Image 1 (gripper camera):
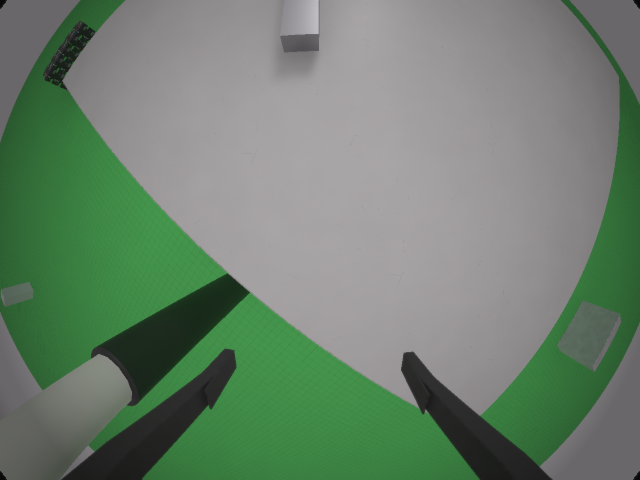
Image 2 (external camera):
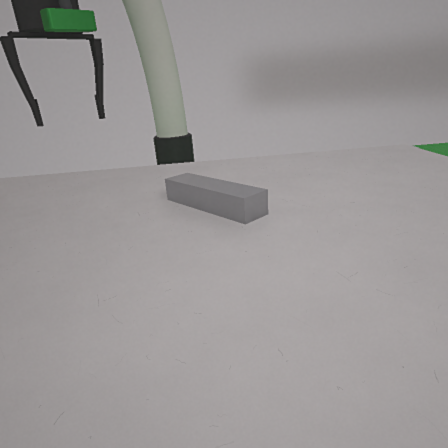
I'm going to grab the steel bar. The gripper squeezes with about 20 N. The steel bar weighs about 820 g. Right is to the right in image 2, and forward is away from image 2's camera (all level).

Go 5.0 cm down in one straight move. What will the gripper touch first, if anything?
Nothing
